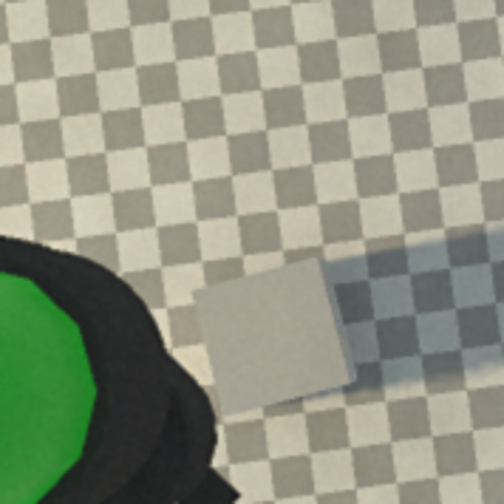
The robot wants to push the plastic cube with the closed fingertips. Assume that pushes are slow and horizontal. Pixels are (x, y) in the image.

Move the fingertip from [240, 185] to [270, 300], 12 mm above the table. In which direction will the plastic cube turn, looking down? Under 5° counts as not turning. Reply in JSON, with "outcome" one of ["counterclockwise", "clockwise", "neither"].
{"outcome": "neither"}
